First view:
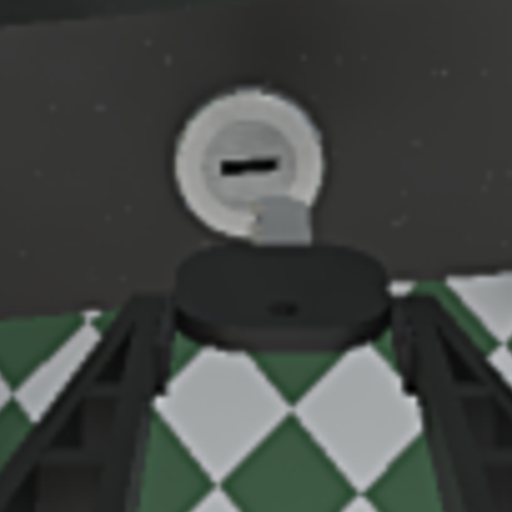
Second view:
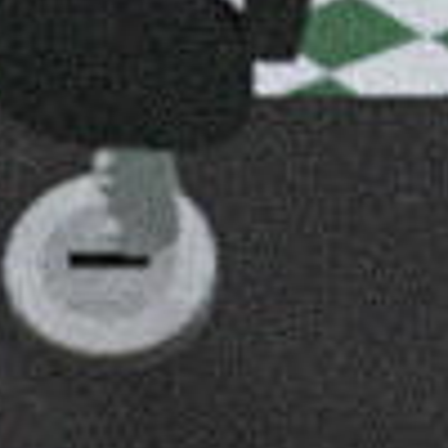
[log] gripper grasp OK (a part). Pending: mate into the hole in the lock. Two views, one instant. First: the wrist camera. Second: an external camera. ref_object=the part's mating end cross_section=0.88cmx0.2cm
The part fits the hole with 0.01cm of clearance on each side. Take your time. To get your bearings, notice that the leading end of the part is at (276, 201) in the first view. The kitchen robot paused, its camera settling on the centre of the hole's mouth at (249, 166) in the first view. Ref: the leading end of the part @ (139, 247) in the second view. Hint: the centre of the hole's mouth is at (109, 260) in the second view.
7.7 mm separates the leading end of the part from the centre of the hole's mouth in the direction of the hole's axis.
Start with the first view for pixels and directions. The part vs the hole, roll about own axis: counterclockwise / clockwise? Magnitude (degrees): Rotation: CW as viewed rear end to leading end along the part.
Clockwise, 5°
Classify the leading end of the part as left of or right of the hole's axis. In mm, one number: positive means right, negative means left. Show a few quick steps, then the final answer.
Leading end at (276, 201), hole at (249, 166)
Gap along the axis ≈ 7.7 mm
Pushed straight in, it lands at (275, 182)
Its miss has a component of 26.1 px right
Scale that way ≈ 6.44 px/mm
Offset = 26.1 / 6.44 = 4.1 mm
Answer: 4.1
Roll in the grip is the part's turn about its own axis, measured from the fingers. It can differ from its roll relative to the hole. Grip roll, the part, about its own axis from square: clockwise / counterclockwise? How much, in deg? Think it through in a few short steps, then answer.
Across its leading end, its midline runs from (268, 201) to (285, 201)
Square in the fingers, that would run from (268, 201) to (285, 201)
So it's rolled about 0°
Answer: 0°
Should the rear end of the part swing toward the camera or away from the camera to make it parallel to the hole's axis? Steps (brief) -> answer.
Leading end at (276, 201)
30 mm back along its center line: (281, 281)
If it were straight, that would be at (281, 292)
The difference has a component of 10.6 px toward the camera
At about 7.61 px/mm, that's 10.6 / 7.61 = 1.4 mm
Its rear end leans asin(1.4 / 30) = 3° that way, so its leading end points away from the camera
Answer: Away
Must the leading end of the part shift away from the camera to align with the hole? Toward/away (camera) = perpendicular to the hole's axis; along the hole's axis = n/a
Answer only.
No
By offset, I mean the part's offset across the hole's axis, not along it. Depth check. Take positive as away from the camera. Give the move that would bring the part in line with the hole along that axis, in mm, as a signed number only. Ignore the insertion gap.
-2.7
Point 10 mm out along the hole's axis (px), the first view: (249, 190)
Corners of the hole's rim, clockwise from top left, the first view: (219, 161), (277, 156), (279, 171), (220, 176)
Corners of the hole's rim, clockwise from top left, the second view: (68, 251), (151, 251), (150, 269), (67, 270)
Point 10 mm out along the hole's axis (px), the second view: (102, 212)
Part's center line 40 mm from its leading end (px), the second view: (115, 24)
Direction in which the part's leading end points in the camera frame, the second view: [-0.03, 0.57, 0.82]
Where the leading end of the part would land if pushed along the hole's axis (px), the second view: (144, 283)
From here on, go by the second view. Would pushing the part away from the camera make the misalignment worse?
No
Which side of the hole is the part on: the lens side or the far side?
the lens side
